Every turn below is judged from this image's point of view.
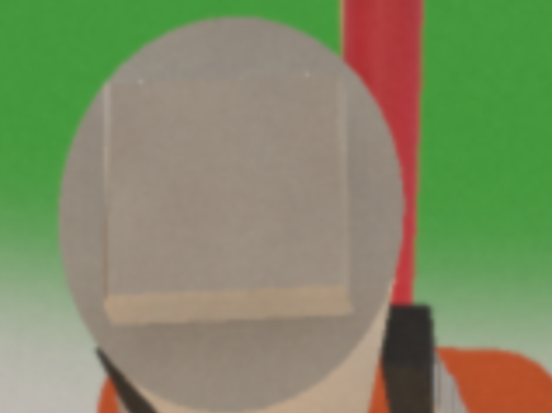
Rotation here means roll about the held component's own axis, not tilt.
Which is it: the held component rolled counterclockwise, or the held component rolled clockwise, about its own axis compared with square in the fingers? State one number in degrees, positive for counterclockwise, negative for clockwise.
5

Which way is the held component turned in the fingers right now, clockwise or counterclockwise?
Counterclockwise
